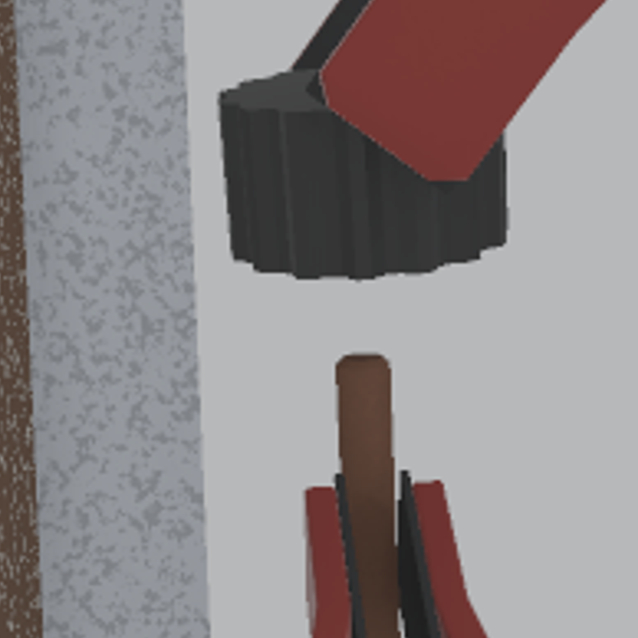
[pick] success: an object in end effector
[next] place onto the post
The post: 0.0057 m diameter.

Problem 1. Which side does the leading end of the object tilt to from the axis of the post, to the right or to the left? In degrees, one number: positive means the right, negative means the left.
1

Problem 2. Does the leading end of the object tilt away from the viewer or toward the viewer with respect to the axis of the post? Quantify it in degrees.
8° away

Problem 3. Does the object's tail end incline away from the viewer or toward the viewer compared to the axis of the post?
toward

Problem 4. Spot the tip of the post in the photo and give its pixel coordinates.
(362, 357)

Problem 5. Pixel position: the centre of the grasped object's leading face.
(367, 240)

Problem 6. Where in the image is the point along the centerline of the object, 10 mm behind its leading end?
(362, 147)

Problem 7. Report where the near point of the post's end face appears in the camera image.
(362, 361)

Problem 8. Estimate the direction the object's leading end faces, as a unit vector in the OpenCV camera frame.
[0.10, 0.94, 0.32]

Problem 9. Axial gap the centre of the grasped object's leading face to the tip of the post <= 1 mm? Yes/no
no

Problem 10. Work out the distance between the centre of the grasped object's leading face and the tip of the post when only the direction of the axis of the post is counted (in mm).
11.6

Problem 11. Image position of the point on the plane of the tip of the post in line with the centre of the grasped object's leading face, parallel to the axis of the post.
(371, 347)
